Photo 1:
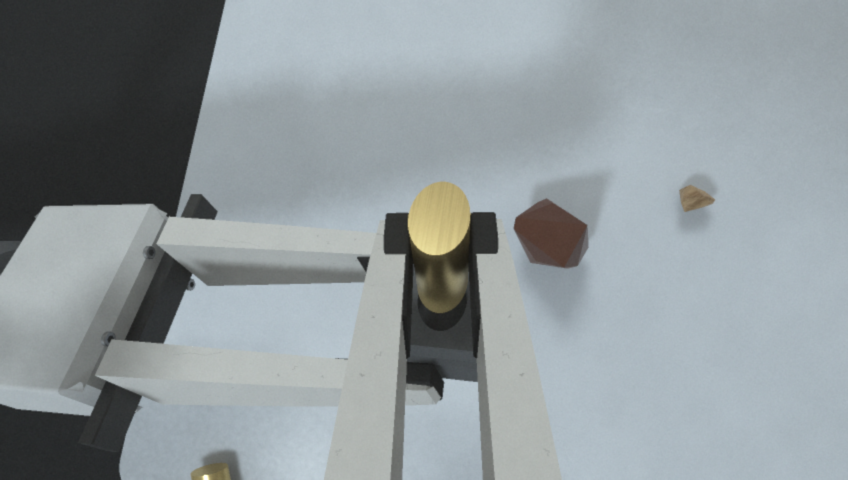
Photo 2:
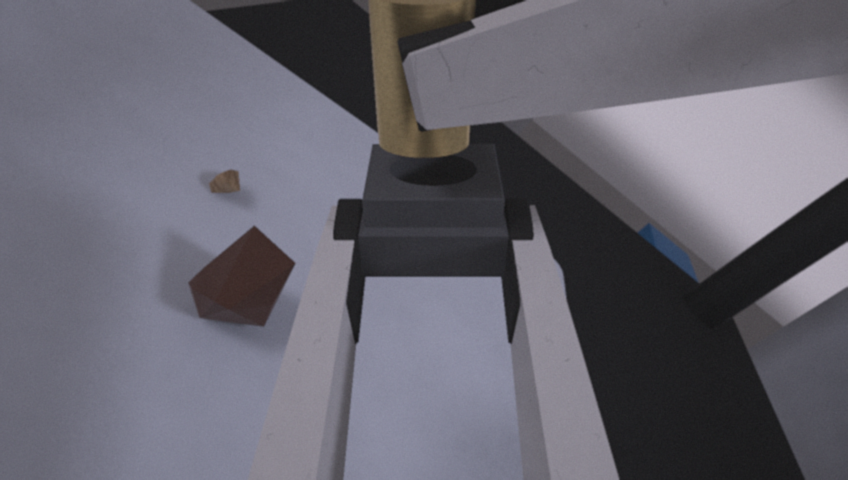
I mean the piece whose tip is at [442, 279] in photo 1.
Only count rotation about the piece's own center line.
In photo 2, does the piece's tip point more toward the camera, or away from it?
away
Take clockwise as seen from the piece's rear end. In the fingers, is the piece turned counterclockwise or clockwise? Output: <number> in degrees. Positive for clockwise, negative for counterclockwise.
8
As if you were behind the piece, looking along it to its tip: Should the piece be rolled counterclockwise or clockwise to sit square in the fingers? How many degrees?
counterclockwise, 8°
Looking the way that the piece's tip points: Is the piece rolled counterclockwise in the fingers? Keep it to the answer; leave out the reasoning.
no
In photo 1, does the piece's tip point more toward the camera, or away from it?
away
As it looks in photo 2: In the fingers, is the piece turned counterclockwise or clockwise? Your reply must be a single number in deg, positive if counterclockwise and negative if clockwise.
-8
